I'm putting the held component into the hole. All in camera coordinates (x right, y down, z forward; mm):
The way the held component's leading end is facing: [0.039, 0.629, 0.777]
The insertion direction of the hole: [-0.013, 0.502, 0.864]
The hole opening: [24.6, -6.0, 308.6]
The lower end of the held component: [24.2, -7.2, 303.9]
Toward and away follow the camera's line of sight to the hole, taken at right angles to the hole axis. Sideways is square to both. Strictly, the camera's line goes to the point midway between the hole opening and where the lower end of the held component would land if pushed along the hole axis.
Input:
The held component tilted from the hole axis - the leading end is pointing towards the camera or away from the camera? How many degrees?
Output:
towards, 8°

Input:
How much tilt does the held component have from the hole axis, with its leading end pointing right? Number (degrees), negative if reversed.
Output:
4

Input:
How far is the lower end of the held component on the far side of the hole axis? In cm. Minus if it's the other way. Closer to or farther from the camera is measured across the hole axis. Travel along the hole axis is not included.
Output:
-0.13
